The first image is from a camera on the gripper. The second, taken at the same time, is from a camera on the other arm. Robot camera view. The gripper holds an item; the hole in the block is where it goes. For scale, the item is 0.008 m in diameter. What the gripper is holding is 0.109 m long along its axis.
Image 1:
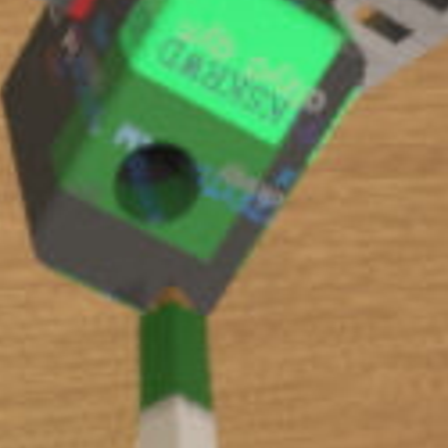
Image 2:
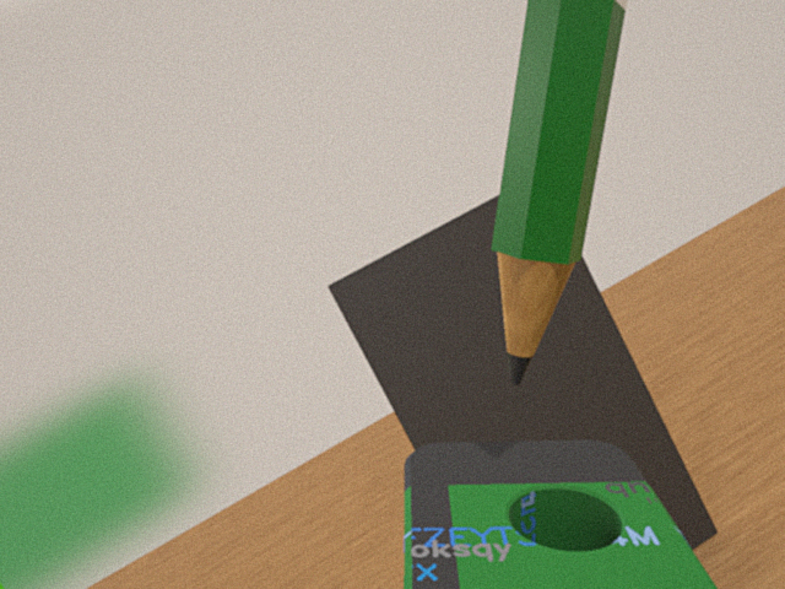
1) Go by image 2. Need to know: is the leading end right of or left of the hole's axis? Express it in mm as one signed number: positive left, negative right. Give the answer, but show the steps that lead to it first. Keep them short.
Leading end at (515, 383), hole at (564, 515)
Gap along the axis ≈ 9.9 mm
Pushed straight in, it lands at (513, 480)
Its miss has a component of 51.8 px left
Scale that way ≈ 11.2 px/mm
Offset = 51.8 / 11.2 = 4.6 mm
=> 4.6
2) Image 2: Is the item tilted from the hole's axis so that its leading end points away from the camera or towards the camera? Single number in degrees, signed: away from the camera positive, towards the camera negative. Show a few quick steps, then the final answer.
If it were straight, the item would be seen about 68° from end-on
It's seen about 71° from end-on
Its tail end leans 71 - 68 = 3° away from the camera, so its leading end points towards the camera
=> -3
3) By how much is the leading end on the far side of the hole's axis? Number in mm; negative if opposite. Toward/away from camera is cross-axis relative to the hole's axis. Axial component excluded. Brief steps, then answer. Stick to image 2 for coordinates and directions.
Image 2: leading end at (515, 383), hole at (564, 515)
Image 1: leading end at (170, 284), hole at (157, 184)
Let g be the gap along the axis, d the offset away from image 2's camera, and s the offset to the right in image 2
s ≈ -4.6 mm
In image 2 it looks 11.0 mm out along the axis: 0.84 g + 0.54 d + 0.02 s = 11.0
In image 1 it looks -2.2 mm across the axis (right is positive): -0.87 d - 0.49 s = -2.2
Solving: g = 9.9 mm, d = 5.1 mm
=> 5.1
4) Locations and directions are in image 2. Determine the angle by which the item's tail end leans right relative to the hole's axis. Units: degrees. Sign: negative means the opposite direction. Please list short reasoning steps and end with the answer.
Leading end at (515, 383)
30 mm back along its center line: (570, 41)
If it were straight, that would be at (521, 38)
The difference has a component of 49.8 px right
At about 12.6 px/mm, that's 49.8 / 12.6 = 4.0 mm
Its tail end leans asin(4.0 / 30) = 8° that way, so its leading end points left
=> 8
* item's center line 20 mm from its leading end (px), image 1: (173, 370)
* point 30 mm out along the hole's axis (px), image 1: (203, 316)
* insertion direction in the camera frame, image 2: [0.03, 0.97, 0.25]
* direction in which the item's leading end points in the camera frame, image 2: [-0.11, 0.97, 0.23]
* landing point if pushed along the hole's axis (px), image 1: (156, 243)
